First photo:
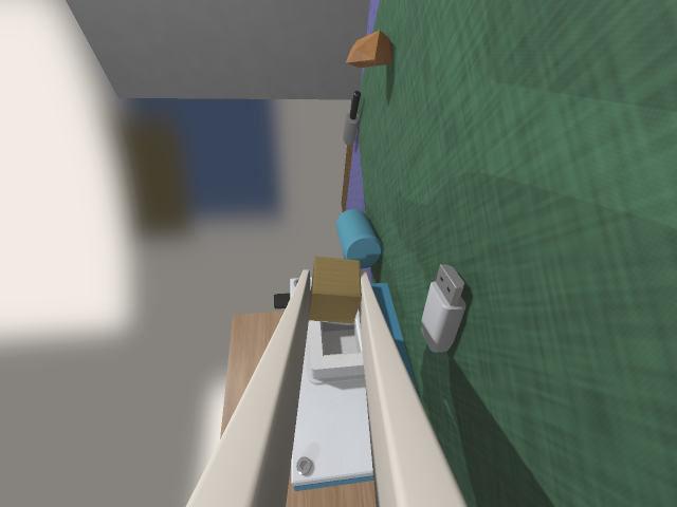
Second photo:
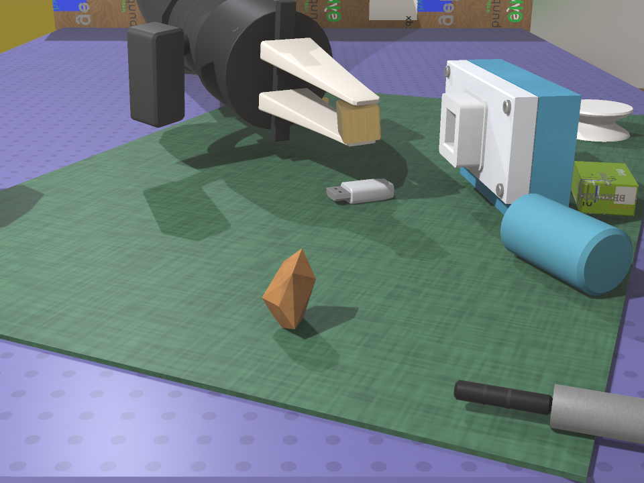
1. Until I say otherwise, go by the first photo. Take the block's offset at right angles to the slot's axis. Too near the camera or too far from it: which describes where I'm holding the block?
Too near the camera.

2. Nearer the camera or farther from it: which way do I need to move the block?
Farther from it.

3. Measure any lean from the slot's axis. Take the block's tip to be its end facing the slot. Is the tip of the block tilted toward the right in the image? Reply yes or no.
no

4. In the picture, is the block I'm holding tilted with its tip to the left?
Yes

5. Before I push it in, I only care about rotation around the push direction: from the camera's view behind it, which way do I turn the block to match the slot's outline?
Counterclockwise

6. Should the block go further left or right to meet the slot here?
right

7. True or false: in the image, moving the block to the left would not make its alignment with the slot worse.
False
